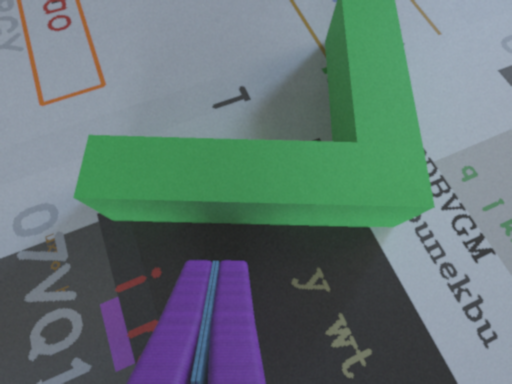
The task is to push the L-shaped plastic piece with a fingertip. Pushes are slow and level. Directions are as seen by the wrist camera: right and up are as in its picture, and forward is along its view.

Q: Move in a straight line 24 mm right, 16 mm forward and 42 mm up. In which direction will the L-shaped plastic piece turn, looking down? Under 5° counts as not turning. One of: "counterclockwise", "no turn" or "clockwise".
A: no turn

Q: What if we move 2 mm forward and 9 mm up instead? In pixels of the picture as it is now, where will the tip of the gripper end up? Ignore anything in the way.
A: (218, 261)

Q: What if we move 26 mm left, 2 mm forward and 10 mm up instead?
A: (136, 259)
